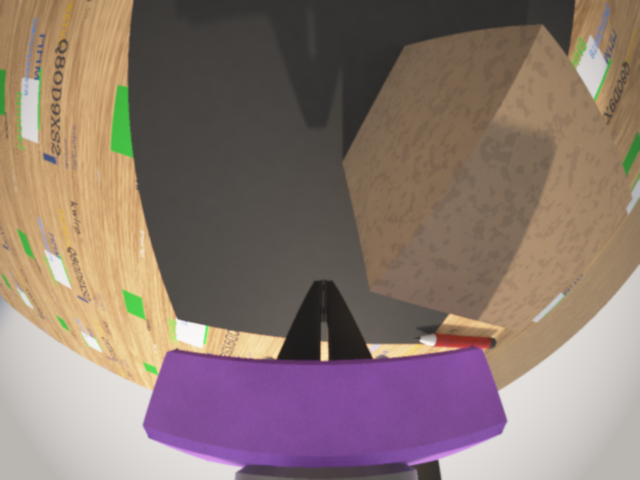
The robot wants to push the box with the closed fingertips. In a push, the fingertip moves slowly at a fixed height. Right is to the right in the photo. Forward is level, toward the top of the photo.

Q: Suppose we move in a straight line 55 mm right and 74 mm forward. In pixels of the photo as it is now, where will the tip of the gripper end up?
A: (471, 136)

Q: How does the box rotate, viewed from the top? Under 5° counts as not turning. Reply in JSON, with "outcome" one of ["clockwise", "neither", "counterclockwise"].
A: {"outcome": "clockwise"}
